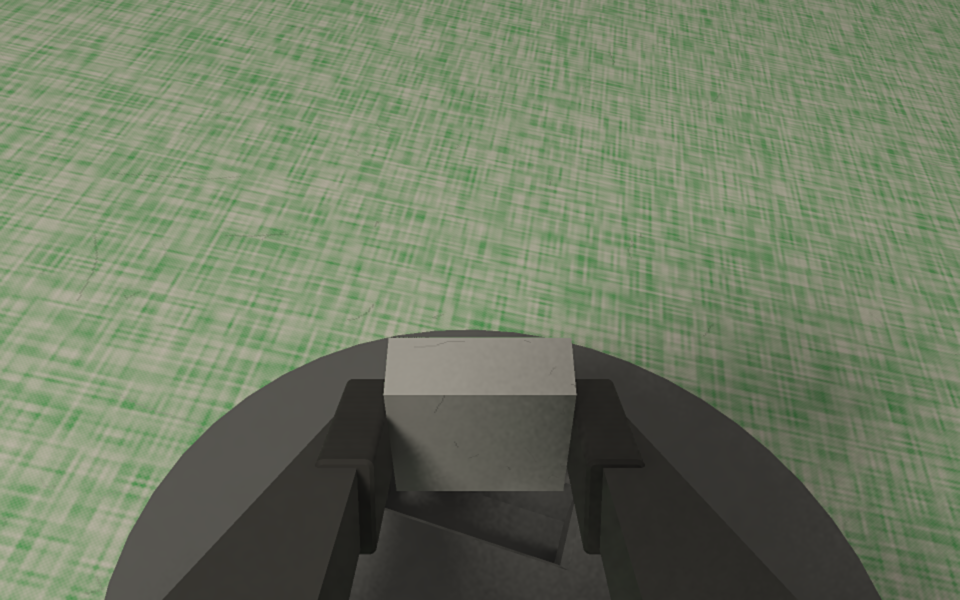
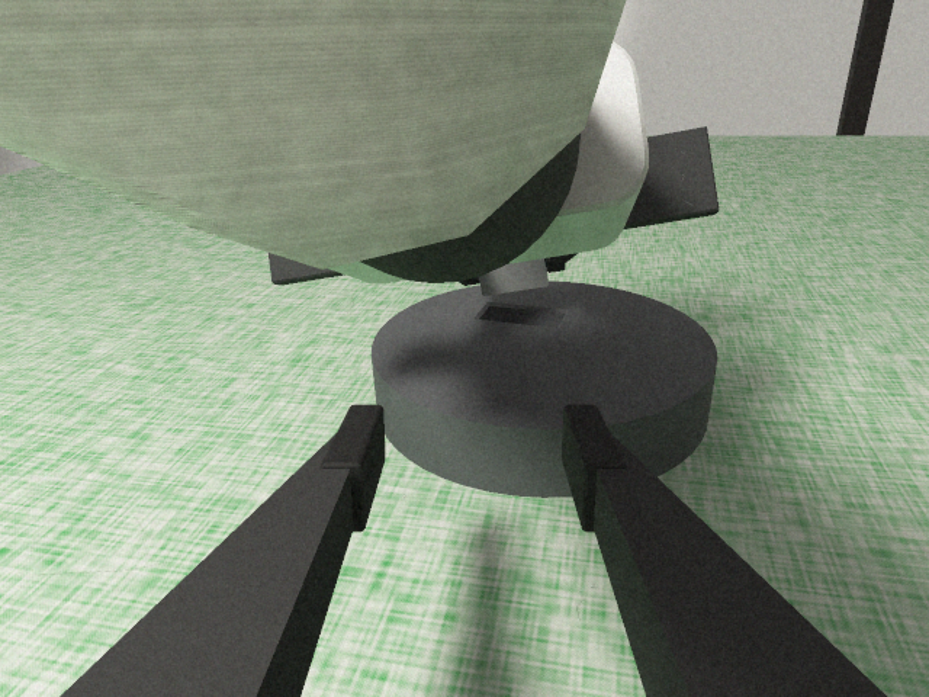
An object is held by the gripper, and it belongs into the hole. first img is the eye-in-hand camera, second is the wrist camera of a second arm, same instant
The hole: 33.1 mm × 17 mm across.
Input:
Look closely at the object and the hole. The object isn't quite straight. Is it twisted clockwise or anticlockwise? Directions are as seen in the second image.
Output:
anticlockwise
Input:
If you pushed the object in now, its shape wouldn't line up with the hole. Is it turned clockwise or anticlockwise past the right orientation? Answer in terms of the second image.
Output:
It's turned anticlockwise past it.
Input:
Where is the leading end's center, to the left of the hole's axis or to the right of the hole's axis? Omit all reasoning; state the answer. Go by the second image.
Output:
left
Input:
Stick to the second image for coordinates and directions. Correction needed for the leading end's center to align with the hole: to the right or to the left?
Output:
right
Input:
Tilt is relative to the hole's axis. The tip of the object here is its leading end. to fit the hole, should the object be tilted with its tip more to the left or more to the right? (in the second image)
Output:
left
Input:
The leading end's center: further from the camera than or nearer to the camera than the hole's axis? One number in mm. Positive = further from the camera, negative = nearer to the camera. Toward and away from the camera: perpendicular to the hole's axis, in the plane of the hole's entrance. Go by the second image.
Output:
-5
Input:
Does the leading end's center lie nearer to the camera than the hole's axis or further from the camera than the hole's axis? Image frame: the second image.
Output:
nearer
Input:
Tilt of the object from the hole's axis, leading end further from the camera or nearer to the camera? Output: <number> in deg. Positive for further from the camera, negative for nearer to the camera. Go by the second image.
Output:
+5
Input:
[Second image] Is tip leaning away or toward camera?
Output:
away
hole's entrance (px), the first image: (480, 490)
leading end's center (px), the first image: (480, 463)
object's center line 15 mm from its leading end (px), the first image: (480, 409)
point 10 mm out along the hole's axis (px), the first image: (490, 456)
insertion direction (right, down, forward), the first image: [-0.16, 0.72, 0.67]
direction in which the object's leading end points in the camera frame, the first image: [0.00, 0.67, 0.74]
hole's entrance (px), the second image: (521, 314)
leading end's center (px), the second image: (515, 285)
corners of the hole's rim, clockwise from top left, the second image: (489, 303), (565, 310), (556, 326), (477, 317)
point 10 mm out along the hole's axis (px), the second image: (521, 291)
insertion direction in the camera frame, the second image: [0.03, 0.90, 0.43]
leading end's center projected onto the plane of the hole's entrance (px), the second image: (515, 318)
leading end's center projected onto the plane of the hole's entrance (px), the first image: (466, 513)
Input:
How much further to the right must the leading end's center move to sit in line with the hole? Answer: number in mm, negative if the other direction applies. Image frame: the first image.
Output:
+1
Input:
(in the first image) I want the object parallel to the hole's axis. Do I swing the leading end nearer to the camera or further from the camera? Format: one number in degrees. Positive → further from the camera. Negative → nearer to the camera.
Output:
-7
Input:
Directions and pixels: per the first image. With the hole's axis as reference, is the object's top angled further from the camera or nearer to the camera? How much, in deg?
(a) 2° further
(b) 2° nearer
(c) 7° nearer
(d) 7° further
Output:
c
